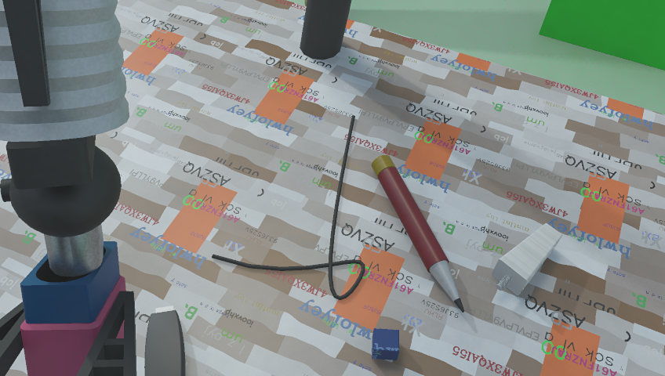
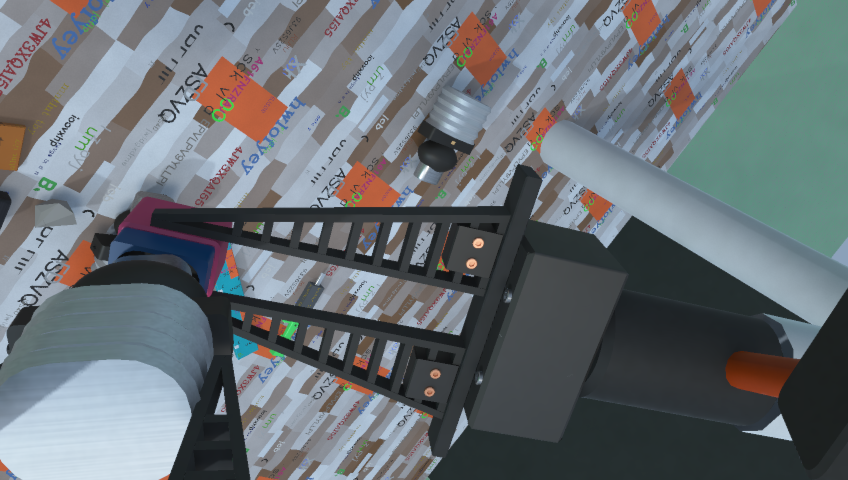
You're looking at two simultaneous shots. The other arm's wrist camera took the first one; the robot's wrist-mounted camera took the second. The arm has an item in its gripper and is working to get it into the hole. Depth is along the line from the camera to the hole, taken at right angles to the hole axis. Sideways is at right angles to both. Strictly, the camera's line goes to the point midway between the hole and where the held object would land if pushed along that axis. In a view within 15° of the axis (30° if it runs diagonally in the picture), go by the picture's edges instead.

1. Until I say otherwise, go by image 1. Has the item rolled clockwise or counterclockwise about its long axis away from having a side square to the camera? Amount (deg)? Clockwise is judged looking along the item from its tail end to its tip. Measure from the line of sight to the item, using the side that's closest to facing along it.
7° clockwise

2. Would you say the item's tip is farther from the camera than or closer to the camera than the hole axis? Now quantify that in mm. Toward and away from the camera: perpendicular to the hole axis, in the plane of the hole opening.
1.2 mm farther

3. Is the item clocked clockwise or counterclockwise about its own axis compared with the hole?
Counterclockwise

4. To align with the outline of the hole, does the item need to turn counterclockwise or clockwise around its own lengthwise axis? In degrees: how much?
14° clockwise

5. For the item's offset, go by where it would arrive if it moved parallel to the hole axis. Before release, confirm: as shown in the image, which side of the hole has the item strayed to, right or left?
Right

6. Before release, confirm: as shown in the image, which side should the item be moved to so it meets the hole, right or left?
Left

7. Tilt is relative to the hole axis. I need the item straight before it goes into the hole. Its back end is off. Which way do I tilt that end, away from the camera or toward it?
Away from the camera.

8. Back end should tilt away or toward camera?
away
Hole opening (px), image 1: [72, 261]
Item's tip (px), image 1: [78, 254]
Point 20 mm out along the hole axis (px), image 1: [65, 199]
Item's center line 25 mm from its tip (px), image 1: [66, 179]
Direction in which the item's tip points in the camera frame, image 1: [-0.04, 0.91, 0.41]
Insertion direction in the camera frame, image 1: [-0.04, 0.95, 0.31]
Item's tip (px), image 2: [150, 274]
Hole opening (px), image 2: [156, 277]
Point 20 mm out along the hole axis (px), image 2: [138, 305]
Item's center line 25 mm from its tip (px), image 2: [136, 312]
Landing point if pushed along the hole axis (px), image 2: [151, 272]
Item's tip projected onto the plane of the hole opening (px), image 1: [78, 259]
